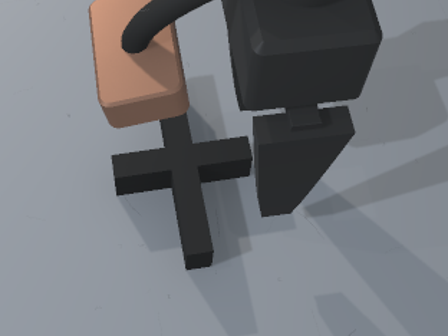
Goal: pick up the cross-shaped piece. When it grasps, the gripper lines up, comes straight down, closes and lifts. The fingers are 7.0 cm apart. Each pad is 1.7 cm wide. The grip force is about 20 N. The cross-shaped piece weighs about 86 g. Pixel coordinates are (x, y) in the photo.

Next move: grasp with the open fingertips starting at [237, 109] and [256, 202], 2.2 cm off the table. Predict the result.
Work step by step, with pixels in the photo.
Way in: clear.
The fingers overlap it by 0.6 cm from their tips.
Width at the pads: 1.6 cm
Once gripped, the pads press on it head-on.
Weight: about 86 g
Center of mass: [181, 165], 4.1 cm horizontally from the middle of where it's gripped
The pads can hold that.
Answer: It's held firmly, and lifts cleanly.
